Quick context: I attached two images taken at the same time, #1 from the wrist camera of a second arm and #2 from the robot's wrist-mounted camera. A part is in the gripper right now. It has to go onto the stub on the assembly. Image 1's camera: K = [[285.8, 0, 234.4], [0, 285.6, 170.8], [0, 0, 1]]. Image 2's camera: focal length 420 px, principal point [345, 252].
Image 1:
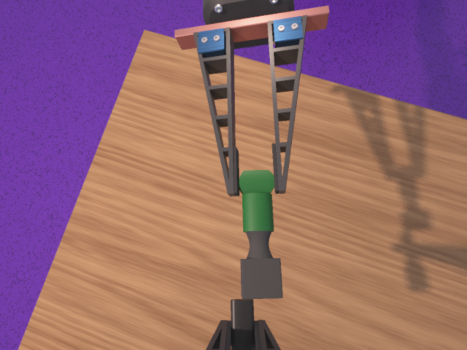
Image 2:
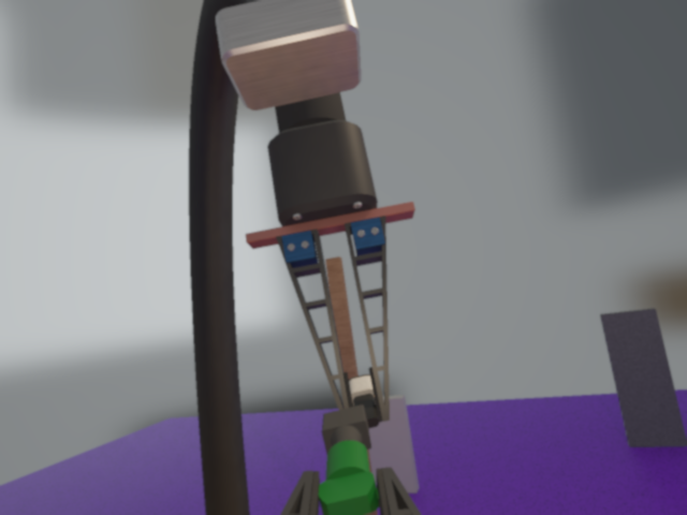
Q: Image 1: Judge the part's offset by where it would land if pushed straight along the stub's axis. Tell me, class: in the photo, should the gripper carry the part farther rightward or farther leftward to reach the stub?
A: It should carry it farther leftward.
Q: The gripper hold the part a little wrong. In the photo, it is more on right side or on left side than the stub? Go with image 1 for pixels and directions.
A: Right side
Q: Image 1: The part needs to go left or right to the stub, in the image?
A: Left
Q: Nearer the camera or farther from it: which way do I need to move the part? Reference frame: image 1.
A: Farther from it.
